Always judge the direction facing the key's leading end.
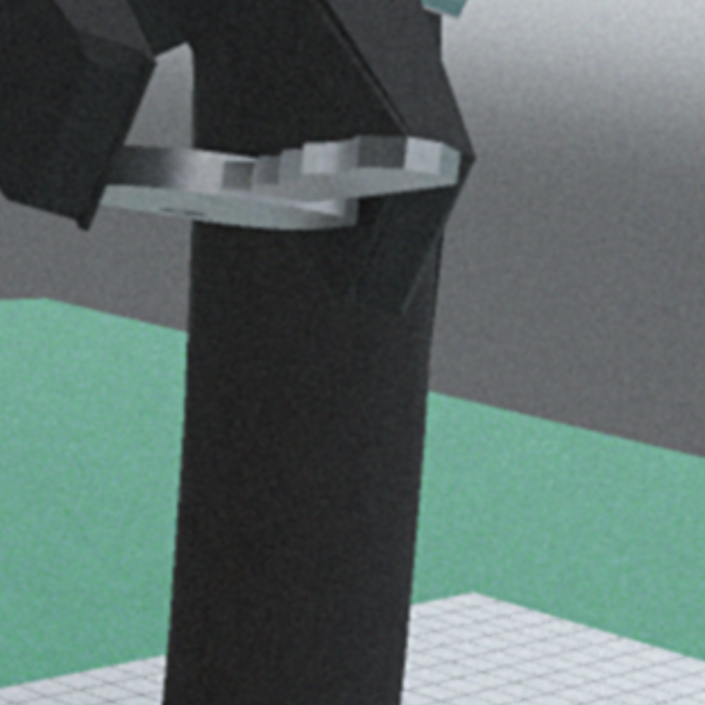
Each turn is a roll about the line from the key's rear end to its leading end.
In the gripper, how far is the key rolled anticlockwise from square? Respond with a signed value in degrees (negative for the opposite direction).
8
